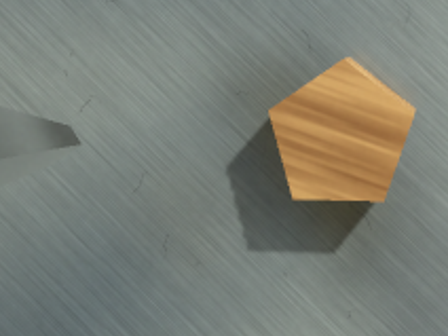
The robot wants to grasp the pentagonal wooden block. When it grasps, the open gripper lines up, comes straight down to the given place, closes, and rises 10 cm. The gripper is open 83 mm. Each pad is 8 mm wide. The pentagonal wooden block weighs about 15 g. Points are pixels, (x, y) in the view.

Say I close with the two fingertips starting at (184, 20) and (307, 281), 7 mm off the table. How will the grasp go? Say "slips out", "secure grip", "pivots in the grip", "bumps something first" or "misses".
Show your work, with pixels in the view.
Way in: clear.
Between the pads: nothing. They close 5 mm to the side of it.
Answer: misses
